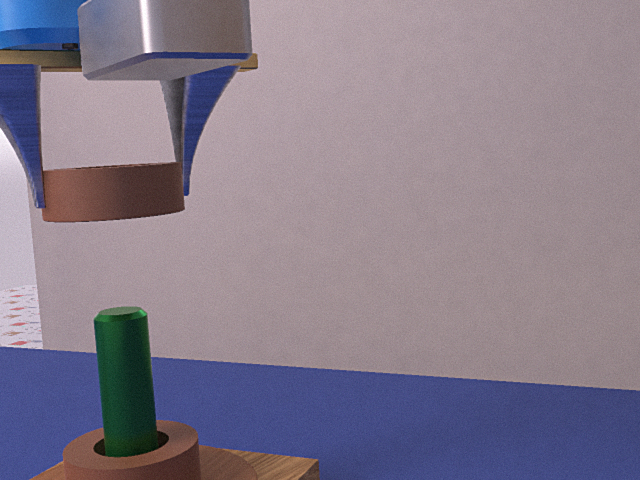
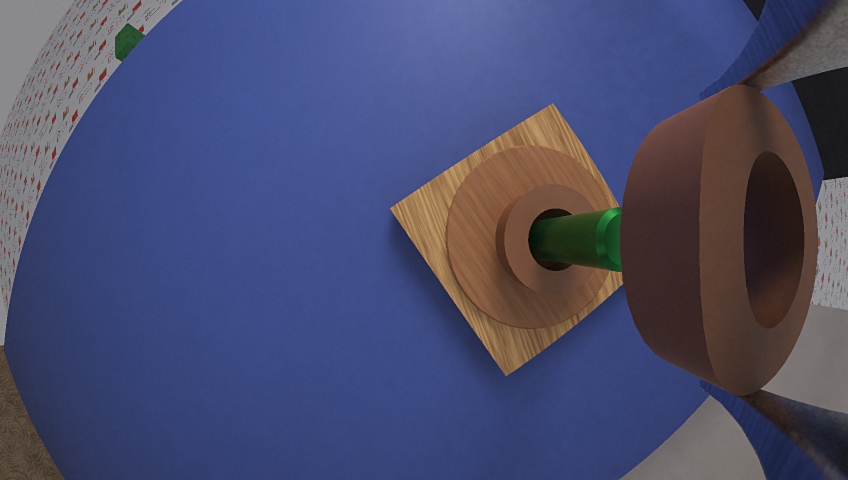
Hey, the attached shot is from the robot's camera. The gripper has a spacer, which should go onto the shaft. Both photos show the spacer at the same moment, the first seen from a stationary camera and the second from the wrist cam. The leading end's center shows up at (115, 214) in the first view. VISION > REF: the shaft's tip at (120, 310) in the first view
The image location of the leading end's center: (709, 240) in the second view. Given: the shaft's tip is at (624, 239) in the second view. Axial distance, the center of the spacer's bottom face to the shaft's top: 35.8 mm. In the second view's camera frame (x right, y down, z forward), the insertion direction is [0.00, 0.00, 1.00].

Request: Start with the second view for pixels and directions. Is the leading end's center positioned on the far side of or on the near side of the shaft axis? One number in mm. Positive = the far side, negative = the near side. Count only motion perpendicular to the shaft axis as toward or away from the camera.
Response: -3.4

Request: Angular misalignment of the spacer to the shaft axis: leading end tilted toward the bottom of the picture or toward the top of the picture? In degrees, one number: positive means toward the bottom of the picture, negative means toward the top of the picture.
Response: 0

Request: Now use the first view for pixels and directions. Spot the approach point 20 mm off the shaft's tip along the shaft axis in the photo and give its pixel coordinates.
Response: (115, 257)

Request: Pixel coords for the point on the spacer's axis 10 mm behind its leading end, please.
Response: (112, 186)

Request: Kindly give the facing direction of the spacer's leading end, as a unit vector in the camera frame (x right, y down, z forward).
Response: [0.06, 0.99, 0.12]

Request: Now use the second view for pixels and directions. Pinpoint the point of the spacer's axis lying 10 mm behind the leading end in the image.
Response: (748, 240)

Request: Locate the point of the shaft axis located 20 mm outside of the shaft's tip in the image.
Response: (670, 239)

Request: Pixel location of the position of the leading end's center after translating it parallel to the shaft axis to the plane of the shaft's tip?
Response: (615, 240)

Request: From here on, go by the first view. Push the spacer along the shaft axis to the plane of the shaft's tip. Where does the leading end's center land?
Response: (123, 311)

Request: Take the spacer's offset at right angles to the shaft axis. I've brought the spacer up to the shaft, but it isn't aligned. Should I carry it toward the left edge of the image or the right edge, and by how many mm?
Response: The left edge, 1.2 mm

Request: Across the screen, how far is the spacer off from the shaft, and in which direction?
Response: 1.2 mm to the right
